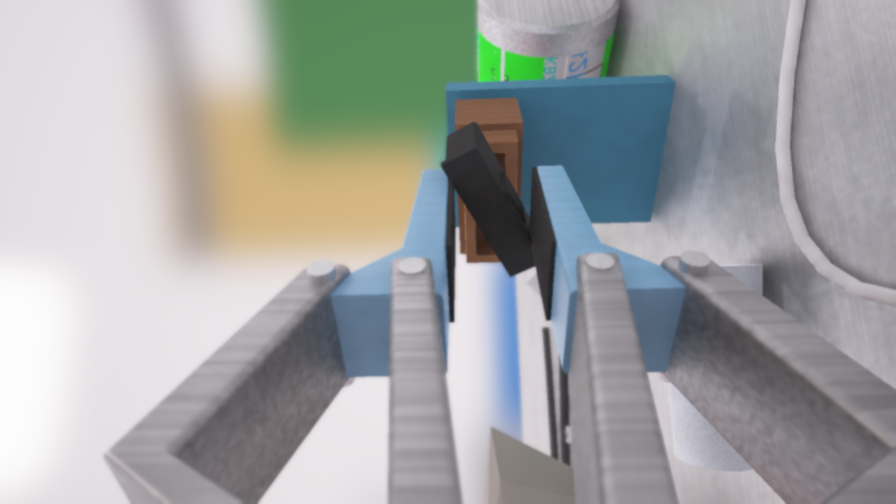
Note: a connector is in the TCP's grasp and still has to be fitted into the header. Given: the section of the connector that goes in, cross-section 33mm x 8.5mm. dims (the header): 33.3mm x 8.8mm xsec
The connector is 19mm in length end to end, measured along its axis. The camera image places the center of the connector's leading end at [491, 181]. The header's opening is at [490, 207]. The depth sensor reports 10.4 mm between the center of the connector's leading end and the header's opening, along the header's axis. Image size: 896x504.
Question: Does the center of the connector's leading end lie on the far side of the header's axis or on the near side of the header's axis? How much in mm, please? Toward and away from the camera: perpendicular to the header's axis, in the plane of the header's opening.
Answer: near side, 13.3 mm
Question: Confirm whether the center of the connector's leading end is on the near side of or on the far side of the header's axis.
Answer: near side
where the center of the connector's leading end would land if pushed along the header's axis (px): [489, 164]
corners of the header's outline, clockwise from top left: [474, 153], [506, 152], [504, 254], [476, 255]
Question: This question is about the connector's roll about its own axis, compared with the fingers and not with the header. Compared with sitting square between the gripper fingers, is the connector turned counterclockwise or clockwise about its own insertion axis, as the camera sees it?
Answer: Counterclockwise
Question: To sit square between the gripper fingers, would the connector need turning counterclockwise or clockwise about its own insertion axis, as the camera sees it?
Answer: Clockwise
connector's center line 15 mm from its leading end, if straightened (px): [493, 209]
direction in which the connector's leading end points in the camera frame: [0.02, -0.55, 0.84]
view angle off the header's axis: 29°
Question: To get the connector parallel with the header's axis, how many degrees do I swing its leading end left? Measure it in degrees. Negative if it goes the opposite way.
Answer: 0
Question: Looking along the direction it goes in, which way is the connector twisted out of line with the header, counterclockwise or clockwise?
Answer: It's twisted 27° counterclockwise out of line.
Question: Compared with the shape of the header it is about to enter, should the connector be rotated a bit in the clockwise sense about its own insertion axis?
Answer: Yes
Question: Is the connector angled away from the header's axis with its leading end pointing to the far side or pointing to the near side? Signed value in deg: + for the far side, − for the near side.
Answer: 0
